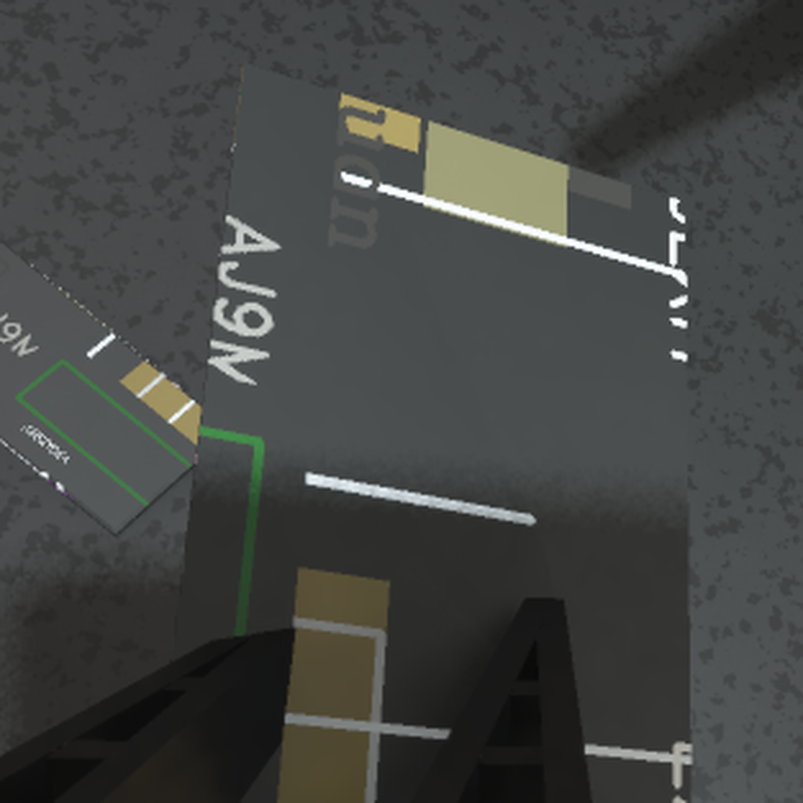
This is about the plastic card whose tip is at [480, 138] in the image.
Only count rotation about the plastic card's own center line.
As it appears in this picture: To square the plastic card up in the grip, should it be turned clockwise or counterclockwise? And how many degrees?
30° counterclockwise
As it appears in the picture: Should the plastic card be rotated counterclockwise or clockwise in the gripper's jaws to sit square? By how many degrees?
30° counterclockwise
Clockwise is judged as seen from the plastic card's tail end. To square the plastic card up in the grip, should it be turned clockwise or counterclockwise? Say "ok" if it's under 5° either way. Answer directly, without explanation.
Counterclockwise
